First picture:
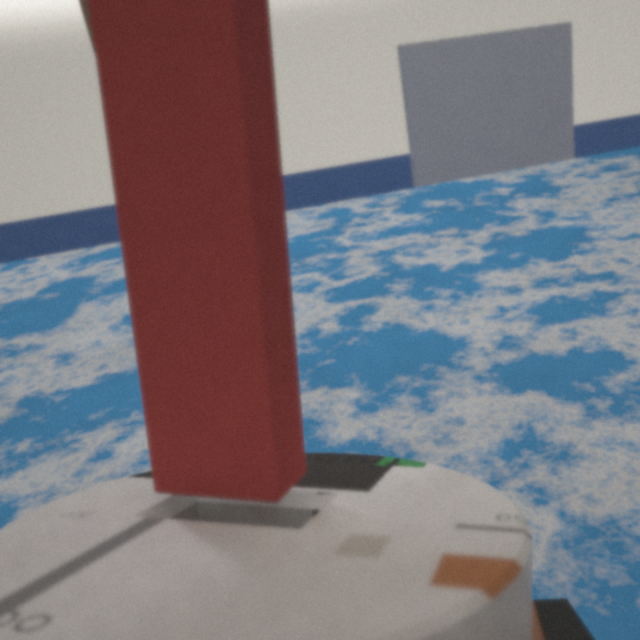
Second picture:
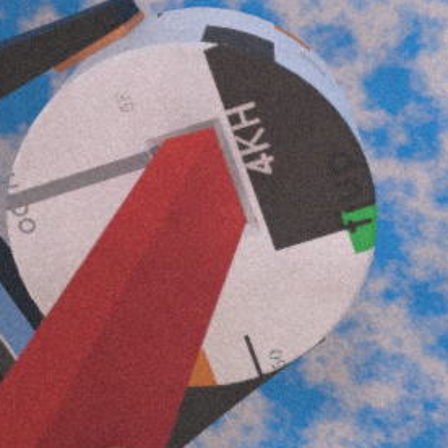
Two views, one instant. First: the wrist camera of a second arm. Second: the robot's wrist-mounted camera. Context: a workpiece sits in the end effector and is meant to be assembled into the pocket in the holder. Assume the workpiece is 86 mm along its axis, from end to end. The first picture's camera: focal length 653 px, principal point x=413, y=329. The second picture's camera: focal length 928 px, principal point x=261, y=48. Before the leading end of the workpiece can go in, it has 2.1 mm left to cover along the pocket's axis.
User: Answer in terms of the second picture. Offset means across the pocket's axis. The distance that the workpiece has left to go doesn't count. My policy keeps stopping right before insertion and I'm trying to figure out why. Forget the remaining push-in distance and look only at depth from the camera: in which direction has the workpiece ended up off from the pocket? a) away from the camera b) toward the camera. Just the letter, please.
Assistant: b
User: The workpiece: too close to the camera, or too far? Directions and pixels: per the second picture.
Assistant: Too close
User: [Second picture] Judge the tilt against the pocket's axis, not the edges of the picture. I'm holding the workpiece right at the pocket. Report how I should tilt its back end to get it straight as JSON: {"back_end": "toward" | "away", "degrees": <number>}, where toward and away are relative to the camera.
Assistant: {"back_end": "toward", "degrees": 4.5}
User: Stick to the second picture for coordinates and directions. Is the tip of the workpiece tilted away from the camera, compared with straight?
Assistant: No
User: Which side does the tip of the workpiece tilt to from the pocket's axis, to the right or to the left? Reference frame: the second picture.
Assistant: Right
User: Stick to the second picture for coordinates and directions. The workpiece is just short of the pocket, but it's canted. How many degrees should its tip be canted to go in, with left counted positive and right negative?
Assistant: +7.3°
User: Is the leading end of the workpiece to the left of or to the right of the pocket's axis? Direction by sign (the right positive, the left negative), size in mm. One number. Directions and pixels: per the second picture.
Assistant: 0.3
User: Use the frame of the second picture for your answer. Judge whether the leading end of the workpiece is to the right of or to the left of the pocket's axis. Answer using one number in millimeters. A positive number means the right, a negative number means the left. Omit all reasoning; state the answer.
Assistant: 0.3
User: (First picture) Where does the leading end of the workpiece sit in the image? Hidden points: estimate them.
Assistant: x=232, y=484
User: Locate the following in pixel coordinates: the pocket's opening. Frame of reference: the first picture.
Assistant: x=241, y=504
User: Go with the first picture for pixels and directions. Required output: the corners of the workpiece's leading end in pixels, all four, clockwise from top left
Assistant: x=159, y=493, x=193, y=467, x=303, y=476, x=277, y=503
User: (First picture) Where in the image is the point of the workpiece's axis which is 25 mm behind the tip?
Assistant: x=212, y=301
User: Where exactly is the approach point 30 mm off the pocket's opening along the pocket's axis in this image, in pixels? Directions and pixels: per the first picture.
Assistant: x=233, y=275
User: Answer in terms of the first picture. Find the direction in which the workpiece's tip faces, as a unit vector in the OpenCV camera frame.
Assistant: [0.04, 0.98, 0.22]
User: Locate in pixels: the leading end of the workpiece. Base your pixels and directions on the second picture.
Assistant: x=206, y=179
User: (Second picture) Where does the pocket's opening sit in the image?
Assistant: x=203, y=187
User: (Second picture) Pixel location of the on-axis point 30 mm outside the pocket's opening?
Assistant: x=188, y=266
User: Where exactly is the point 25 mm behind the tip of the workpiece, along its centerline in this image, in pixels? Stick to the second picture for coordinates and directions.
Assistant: x=171, y=250
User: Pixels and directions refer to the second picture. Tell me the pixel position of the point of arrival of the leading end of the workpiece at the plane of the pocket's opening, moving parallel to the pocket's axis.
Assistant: x=207, y=175
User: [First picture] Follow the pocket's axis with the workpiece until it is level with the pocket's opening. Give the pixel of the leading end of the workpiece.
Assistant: x=233, y=499
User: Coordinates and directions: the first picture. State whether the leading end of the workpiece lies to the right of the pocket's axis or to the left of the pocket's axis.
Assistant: Left
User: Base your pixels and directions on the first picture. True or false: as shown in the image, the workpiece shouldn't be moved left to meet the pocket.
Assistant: True
